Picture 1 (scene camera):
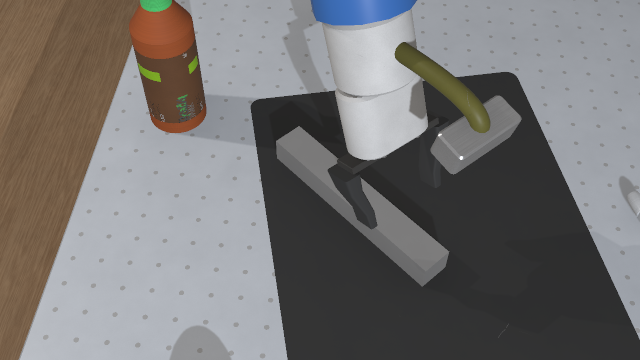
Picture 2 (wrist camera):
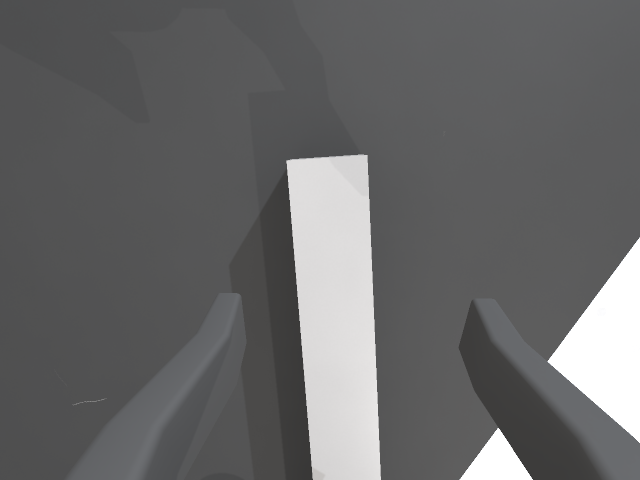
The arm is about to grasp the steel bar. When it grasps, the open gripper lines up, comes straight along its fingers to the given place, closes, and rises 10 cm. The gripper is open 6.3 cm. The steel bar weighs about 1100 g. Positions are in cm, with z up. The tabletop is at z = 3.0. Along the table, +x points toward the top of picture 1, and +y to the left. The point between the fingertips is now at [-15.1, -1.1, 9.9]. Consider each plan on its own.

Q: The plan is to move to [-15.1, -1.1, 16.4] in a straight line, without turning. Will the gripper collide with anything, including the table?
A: No.

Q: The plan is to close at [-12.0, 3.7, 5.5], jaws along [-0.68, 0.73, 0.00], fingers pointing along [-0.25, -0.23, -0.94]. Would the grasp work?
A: No

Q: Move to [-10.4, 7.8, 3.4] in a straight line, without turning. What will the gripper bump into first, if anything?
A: The steel bar
